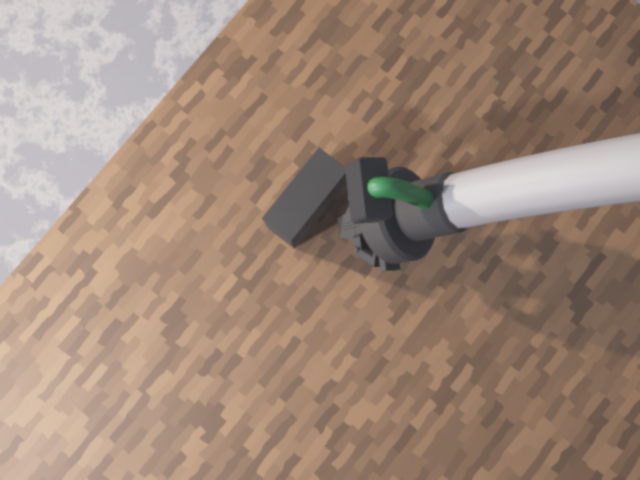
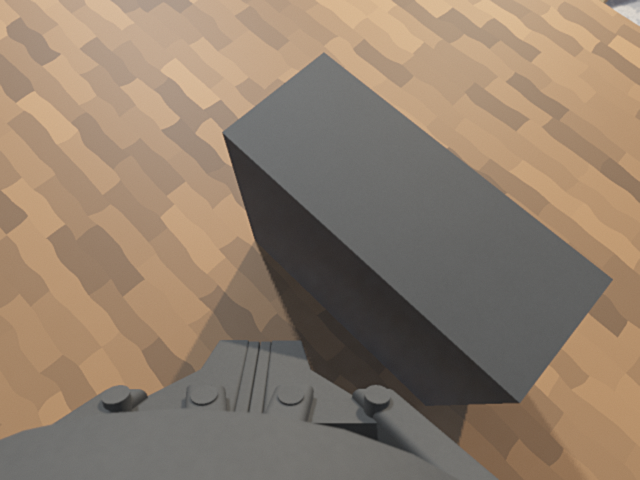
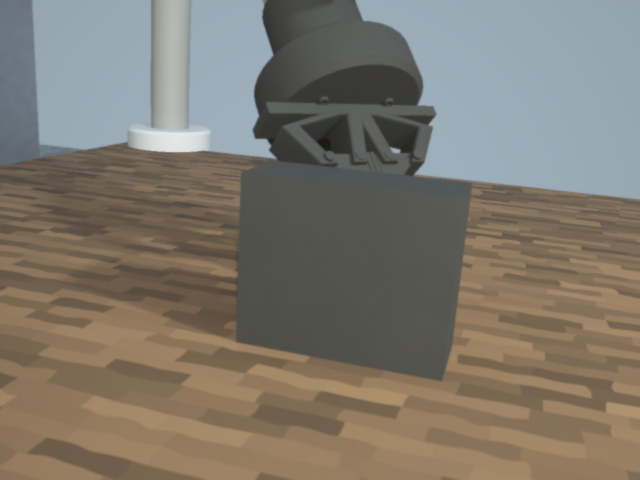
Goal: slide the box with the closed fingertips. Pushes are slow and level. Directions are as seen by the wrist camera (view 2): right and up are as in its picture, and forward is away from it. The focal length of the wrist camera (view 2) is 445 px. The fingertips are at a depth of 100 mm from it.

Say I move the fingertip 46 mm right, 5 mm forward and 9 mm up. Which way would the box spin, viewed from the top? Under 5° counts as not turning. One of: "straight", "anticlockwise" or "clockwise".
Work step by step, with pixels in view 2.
The push goes from (261, 369) to (460, 326).
In view 2, it goes mostly right.
The center of mass is at (382, 254). Projected to the push's height, it's at (390, 237).
The push's line passes below the center of mass.
Pushing right, below the center of mass, turns it counterclockwise.
Answer: anticlockwise
